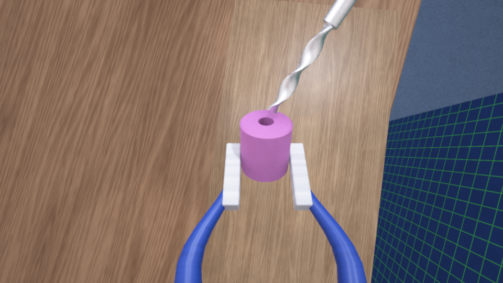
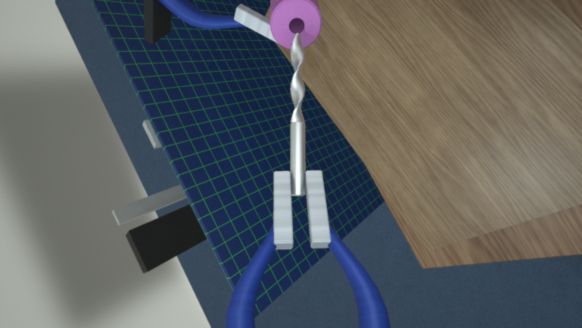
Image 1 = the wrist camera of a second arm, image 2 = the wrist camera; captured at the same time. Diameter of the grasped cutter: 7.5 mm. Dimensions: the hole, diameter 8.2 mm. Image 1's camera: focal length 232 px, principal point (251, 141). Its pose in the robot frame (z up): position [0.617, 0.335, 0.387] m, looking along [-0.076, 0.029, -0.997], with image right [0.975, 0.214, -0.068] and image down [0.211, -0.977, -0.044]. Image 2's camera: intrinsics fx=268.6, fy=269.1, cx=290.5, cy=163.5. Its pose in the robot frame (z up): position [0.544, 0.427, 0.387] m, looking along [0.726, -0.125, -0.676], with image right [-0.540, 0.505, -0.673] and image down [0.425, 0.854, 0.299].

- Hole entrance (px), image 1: (266, 121)
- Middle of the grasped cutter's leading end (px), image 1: (271, 111)
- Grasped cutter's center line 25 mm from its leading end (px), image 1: (301, 66)
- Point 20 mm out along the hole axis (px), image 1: (267, 83)
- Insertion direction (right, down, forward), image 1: [0.00, 0.81, 0.59]
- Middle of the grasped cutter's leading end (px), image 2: (297, 37)
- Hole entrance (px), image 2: (296, 26)
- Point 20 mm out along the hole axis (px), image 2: (298, 46)
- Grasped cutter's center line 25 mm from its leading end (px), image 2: (297, 84)
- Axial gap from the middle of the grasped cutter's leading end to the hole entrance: 5.1 mm
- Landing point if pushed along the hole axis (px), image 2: (297, 32)
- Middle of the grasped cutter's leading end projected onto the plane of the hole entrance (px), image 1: (271, 119)

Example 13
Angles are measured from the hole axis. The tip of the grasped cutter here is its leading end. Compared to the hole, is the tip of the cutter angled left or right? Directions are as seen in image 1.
Left.

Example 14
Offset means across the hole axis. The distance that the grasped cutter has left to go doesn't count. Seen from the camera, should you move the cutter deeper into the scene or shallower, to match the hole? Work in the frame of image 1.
Shallower

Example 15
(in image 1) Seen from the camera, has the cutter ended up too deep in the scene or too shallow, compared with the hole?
Too deep

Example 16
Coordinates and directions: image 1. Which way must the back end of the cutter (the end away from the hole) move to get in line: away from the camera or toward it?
Toward it

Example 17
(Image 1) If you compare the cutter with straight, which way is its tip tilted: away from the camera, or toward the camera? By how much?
Toward the camera, 14.7 degrees
